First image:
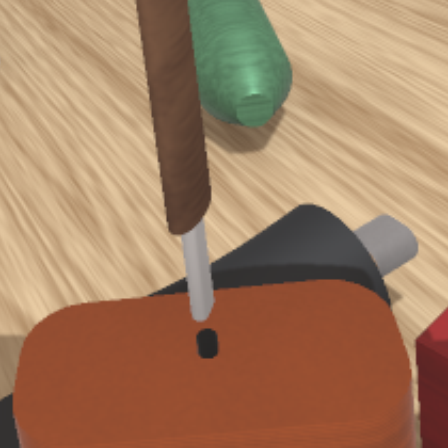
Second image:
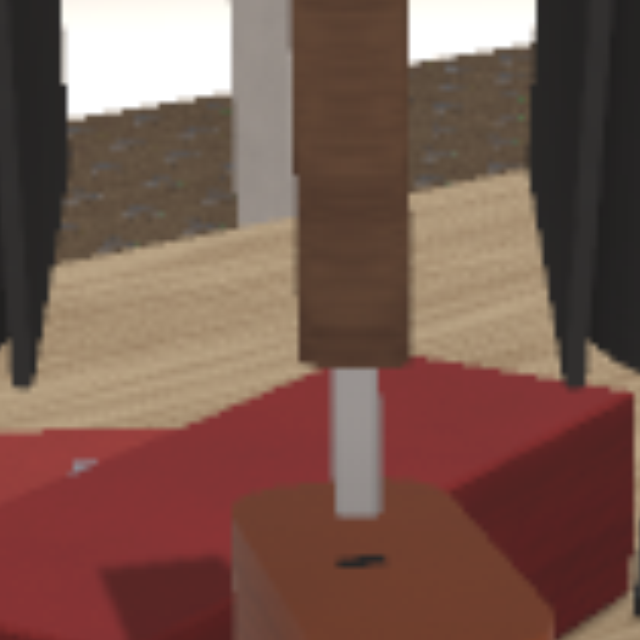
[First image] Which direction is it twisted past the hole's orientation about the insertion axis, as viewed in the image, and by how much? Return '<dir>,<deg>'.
clockwise,21.1
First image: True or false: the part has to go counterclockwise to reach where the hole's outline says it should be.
True.
